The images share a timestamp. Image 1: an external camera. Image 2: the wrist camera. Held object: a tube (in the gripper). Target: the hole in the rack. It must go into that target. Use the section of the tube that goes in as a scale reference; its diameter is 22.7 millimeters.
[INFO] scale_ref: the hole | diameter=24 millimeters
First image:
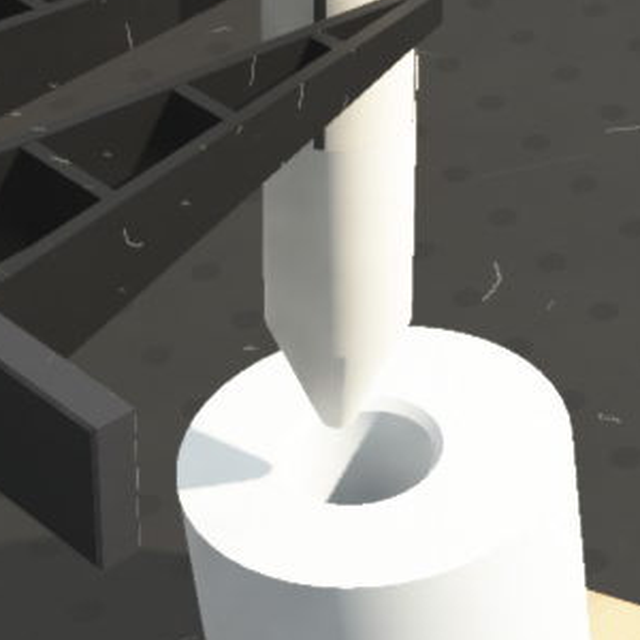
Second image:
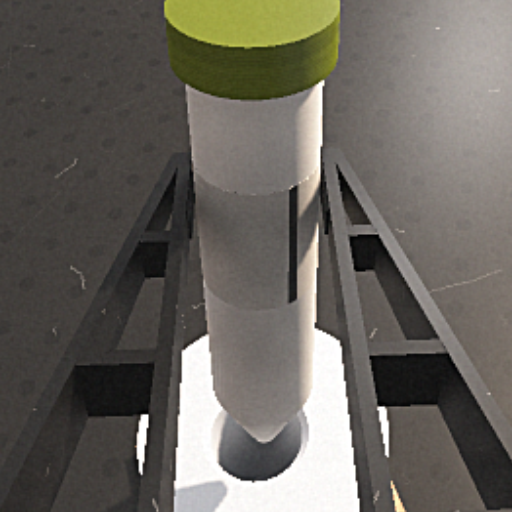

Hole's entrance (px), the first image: (360, 449)
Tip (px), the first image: (336, 417)
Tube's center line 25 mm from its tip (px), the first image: (337, 287)
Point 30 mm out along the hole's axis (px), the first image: (339, 301)
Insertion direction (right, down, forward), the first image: [0.09, 0.86, 0.51]
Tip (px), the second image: (264, 431)
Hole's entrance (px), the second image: (255, 432)
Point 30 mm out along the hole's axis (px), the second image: (244, 369)
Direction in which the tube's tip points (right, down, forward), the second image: [0.01, 0.81, 0.59]
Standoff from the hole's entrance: 12 mm
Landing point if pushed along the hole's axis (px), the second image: (268, 455)
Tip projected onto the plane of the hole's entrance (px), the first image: (345, 476)

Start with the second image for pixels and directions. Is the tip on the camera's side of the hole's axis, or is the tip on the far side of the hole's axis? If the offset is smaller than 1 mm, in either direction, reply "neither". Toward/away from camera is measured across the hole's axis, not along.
Camera's side

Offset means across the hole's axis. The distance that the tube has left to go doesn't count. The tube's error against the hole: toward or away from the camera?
Toward

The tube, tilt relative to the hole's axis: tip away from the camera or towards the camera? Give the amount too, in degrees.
5.1° towards

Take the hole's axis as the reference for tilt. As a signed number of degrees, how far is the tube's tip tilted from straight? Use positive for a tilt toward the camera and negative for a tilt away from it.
+5.1°

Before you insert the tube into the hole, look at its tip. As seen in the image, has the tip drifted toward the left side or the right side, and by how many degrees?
The left side, 4.6 degrees

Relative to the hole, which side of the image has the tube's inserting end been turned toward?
Left

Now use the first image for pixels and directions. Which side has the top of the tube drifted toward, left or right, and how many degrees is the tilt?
Right, 6.8°

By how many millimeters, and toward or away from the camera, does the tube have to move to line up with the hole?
6 mm away from the camera.

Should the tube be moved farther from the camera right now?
Yes
